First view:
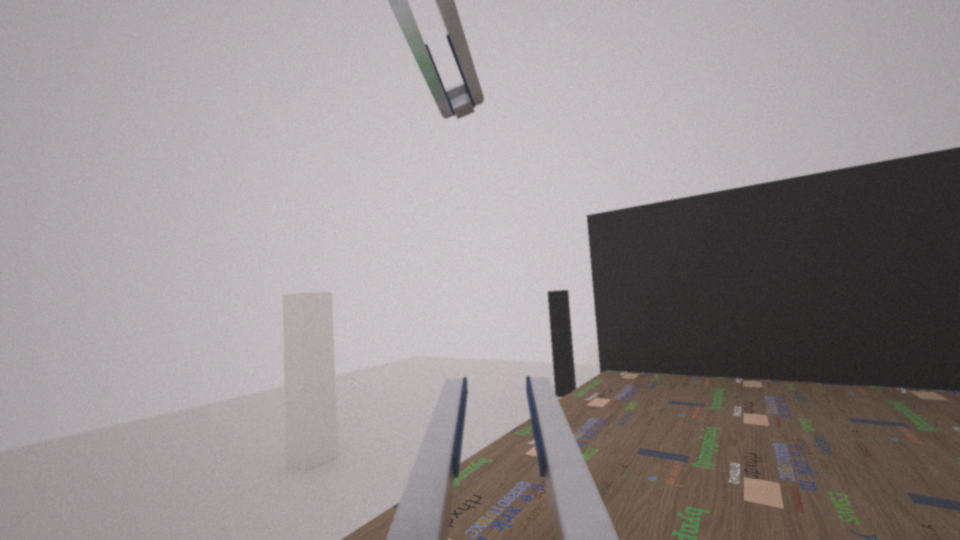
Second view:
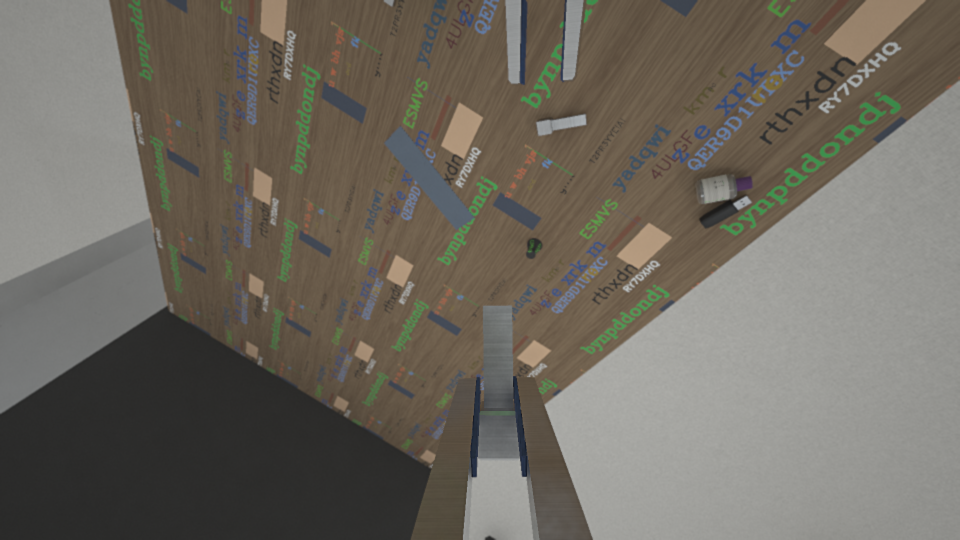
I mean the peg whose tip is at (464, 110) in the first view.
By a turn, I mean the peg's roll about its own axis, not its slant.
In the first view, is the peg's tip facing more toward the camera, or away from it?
toward
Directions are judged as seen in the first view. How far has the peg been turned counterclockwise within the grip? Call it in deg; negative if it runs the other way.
0
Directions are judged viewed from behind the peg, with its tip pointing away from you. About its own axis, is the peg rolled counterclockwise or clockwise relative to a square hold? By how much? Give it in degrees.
0°
